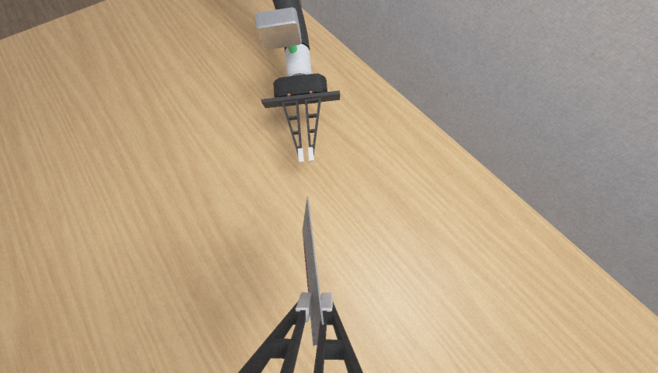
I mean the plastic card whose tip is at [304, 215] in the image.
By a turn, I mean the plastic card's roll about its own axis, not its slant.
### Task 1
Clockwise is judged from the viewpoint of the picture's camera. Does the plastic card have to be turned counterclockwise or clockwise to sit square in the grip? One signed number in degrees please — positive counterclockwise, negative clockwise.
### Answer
11
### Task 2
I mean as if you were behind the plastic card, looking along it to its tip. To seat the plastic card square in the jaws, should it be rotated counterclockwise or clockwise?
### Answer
counterclockwise
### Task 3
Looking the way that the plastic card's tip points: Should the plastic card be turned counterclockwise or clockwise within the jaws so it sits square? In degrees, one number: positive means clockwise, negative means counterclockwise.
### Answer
-11
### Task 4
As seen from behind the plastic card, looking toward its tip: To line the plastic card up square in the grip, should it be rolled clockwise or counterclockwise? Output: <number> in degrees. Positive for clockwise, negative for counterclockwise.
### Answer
-11
